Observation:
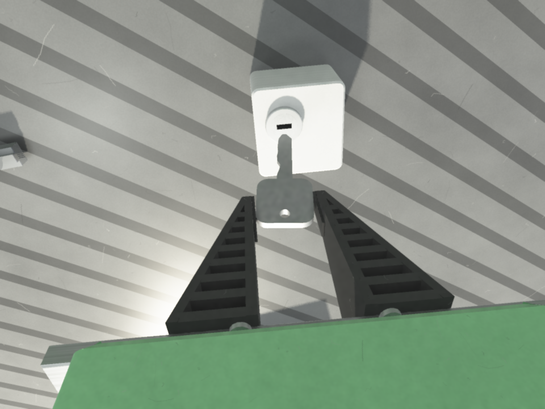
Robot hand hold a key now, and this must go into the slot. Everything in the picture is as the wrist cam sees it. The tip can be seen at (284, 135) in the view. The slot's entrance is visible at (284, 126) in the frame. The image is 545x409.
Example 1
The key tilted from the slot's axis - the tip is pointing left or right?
Right
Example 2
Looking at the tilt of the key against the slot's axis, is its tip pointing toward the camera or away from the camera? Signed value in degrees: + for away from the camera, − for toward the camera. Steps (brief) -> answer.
If it were straight, the key would be seen about 25° from end-on
It's seen about 42° from end-on
Its rear end leans 42 - 25 = 17° away from the camera, so its tip points toward the camera
Final answer: -17
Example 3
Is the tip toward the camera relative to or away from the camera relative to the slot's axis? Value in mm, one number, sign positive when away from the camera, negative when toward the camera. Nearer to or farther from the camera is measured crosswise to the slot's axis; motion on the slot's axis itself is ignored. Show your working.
Tip at (284, 135), slot at (284, 126)
Gap along the axis ≈ 9.4 mm
Pushed straight in, it lands at (282, 127)
Its miss has a component of 0.7 px away from the camera
Scale that way ≈ 1.92 px/mm
Offset = 0.7 / 1.92 = 0.4 mm
Final answer: 0.4
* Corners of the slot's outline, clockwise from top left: (276, 124), (291, 123), (291, 128), (276, 129)
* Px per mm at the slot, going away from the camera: 1.9
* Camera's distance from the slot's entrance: 19.1 cm
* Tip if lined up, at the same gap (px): (286, 134)
